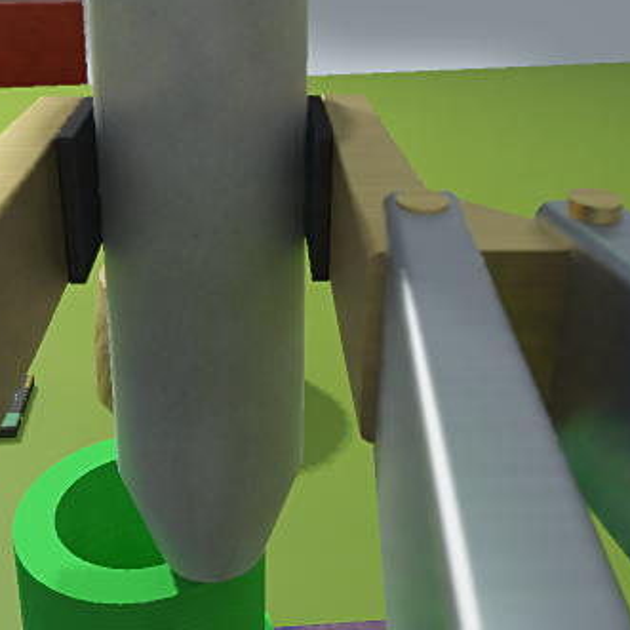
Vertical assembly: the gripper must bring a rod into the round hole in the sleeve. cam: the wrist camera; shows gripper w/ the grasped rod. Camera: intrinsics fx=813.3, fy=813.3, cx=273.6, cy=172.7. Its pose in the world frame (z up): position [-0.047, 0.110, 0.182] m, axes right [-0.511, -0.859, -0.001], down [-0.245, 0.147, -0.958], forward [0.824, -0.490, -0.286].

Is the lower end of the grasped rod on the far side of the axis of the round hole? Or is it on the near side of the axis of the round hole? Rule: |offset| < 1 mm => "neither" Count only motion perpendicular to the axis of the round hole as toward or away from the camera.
near side
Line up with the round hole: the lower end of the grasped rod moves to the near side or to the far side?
far side
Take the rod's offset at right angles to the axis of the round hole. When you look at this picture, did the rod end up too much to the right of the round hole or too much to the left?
right
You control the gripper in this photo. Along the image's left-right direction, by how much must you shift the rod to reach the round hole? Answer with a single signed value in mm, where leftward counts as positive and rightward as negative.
+11.8 mm
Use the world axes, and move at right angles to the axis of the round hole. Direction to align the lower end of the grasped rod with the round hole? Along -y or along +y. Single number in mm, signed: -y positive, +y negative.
-5.8
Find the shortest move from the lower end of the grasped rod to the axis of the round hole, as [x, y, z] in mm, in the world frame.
[16.9, 5.8, 0.0]
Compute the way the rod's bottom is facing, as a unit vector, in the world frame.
[0.00, 0.00, -1.00]
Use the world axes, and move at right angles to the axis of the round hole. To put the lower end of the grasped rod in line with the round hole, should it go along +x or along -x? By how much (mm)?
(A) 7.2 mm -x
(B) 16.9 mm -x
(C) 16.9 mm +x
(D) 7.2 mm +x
C
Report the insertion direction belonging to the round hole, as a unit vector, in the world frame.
[0.00, 0.00, -1.00]
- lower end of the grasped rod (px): [213, 542]
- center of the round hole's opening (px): [141, 505]
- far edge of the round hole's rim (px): [142, 454]
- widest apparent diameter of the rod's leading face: 104 px
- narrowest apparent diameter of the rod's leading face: 74 px
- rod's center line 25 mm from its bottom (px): [209, 407]
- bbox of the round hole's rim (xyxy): [54, 454, 225, 569]
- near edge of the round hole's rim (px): [140, 568]
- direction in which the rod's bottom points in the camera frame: [0.00, 0.96, 0.29]
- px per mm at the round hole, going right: 5.8
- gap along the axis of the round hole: 2.3 mm
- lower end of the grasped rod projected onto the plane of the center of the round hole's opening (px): [213, 554]
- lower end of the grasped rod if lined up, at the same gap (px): [140, 495]
